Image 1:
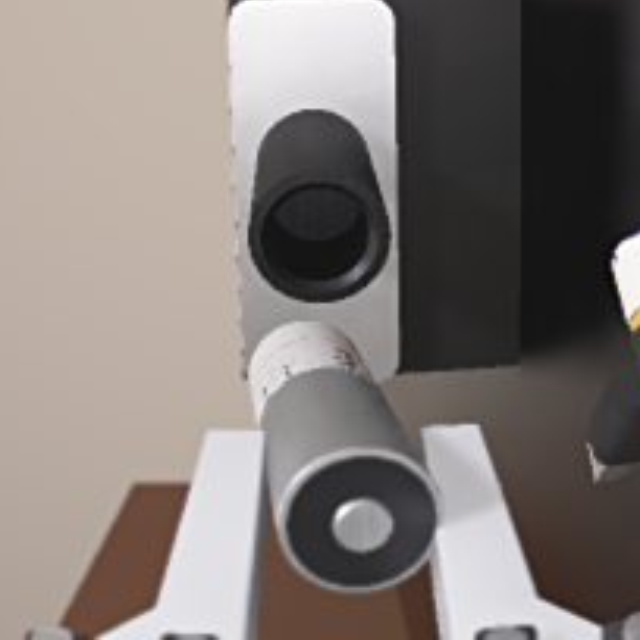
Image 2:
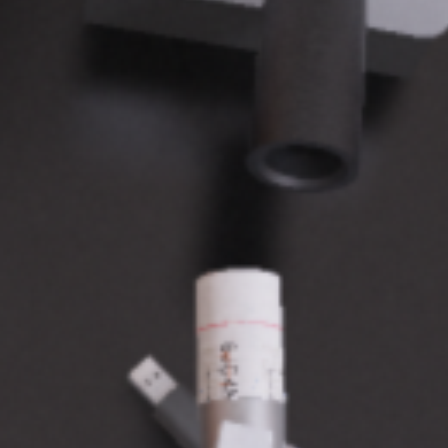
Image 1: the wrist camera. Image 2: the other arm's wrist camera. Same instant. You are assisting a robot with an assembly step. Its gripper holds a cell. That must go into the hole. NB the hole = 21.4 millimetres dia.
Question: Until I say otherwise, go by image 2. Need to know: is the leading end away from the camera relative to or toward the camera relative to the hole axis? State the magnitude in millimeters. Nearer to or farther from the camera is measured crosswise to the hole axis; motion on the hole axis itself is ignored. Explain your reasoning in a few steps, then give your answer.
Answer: Image 2: leading end at [237, 280], hole at [302, 167]
Image 1: leading end at [306, 373], hole at [319, 237]
Let g be the gap along the axis, d the offset away from image 2's camera, and s the offset to the right in image 2
s ≈ -14.1 mm
In image 2 it looks 29.8 mm out along the axis: 0.89 g + 0.46 d + 0.01 s = 29.8
In image 1 it looks -4.6 mm across the axis (right is positive): 0.99 d - 0.11 s = -4.6
Solving: g = 36.9 mm, d = -6.2 mm
=> Toward, 6.2 mm
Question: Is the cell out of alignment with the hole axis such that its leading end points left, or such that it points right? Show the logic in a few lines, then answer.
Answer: Leading end at [237, 280]
30 mm back along its center line: [241, 397]
If it were straight, that would be at [224, 393]
The difference has a component of 16.9 px right
At about 4.07 px/mm, that's 16.9 / 4.07 = 4.2 mm
Its rear end leans asin(4.2 / 30) = 8° that way, so its leading end points left
=> Left
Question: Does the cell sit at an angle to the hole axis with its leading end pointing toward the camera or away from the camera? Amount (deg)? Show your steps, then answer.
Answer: If it were straight, the cell would be seen about 68° from end-on
It's seen about 75° from end-on
Its rear end leans 75 - 68 = 7° away from the camera, so its leading end points toward the camera
=> Toward, 7°
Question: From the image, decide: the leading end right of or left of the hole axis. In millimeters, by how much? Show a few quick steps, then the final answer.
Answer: Leading end at [237, 280], hole at [302, 167]
Gap along the axis ≈ 36.9 mm
Pushed straight in, it lands at [251, 151]
Its miss has a component of 52.7 px left
Scale that way ≈ 3.72 px/mm
Offset = 52.7 / 3.72 = 14.2 mm
=> Left, 14.2 mm
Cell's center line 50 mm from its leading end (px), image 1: [341, 468]
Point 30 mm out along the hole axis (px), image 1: [323, 287]
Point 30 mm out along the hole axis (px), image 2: [293, 270]
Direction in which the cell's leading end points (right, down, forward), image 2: [0.00, -0.94, 0.35]
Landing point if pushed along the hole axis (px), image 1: [303, 302]
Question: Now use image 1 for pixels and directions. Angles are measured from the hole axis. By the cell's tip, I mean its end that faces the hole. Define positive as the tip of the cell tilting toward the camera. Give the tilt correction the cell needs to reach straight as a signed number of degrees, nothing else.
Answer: 9
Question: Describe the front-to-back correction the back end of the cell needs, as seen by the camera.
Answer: Leaning away from the camera
